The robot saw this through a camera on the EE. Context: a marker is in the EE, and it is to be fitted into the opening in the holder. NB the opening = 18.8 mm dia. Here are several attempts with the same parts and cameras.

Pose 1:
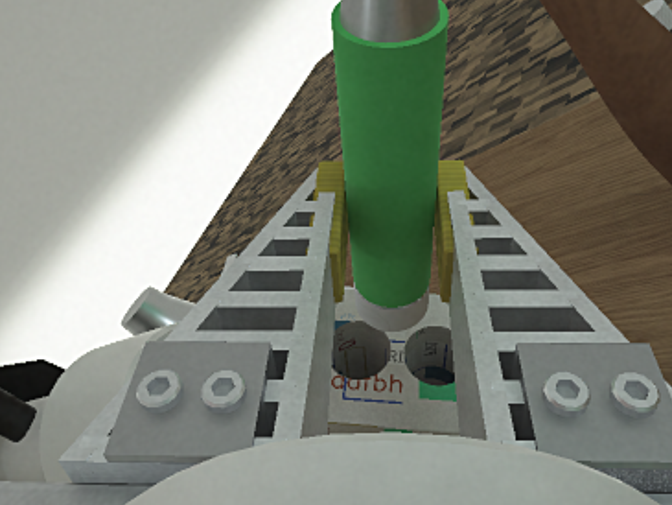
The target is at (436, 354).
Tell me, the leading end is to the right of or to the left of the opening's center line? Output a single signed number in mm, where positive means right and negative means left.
-13

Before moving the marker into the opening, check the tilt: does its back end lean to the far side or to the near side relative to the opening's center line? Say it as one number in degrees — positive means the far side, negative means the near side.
0.0

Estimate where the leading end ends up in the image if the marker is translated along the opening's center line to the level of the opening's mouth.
(392, 356)

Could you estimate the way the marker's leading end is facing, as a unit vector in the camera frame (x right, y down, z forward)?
[0.04, 0.68, 0.73]

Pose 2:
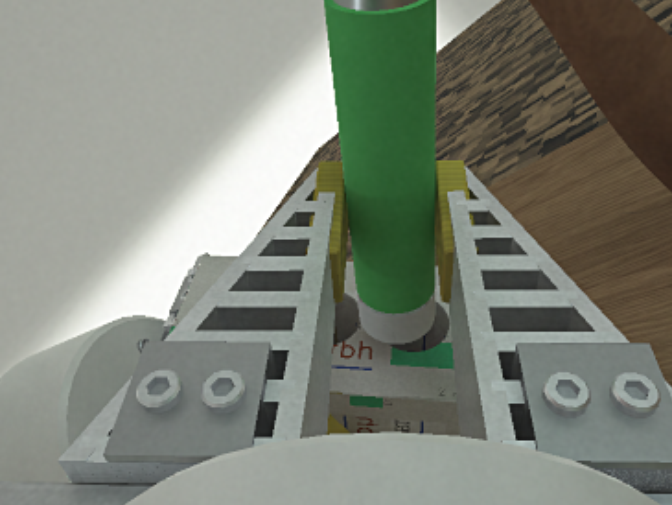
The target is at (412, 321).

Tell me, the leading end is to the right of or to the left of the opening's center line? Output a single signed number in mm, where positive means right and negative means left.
-4

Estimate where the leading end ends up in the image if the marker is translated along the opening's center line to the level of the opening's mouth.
(397, 332)

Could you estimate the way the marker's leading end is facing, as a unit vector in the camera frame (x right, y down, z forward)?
[0.07, 0.78, 0.62]

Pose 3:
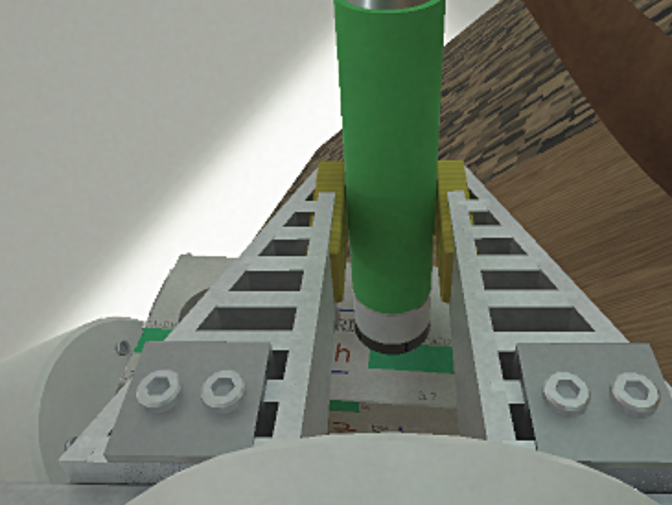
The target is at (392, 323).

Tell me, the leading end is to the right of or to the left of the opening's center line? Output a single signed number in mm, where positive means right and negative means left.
0

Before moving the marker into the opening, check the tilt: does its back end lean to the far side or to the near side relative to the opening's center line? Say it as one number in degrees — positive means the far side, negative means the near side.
0.0

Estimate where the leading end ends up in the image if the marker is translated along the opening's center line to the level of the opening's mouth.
(392, 323)

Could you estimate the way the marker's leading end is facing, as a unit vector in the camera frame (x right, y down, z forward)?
[0.04, 0.78, 0.63]

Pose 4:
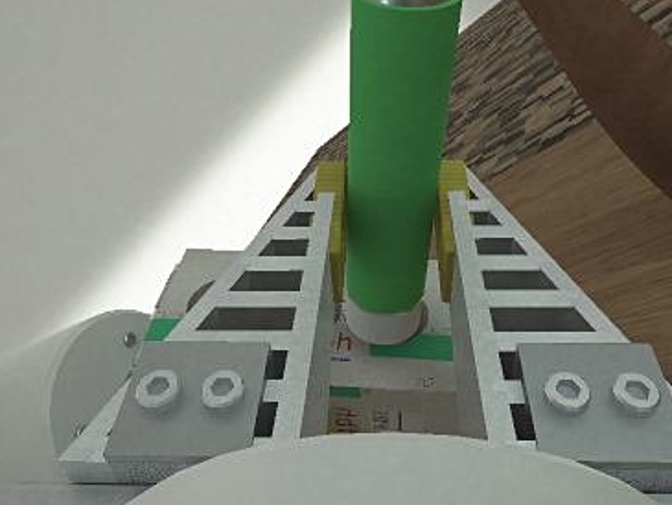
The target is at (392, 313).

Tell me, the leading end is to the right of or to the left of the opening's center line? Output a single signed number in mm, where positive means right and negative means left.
-2

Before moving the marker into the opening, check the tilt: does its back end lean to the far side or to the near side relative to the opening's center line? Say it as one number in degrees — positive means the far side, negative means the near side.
+0.7

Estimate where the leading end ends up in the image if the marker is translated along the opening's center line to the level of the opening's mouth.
(383, 331)

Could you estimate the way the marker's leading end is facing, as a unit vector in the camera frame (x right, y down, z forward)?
[-0.03, 0.79, 0.62]
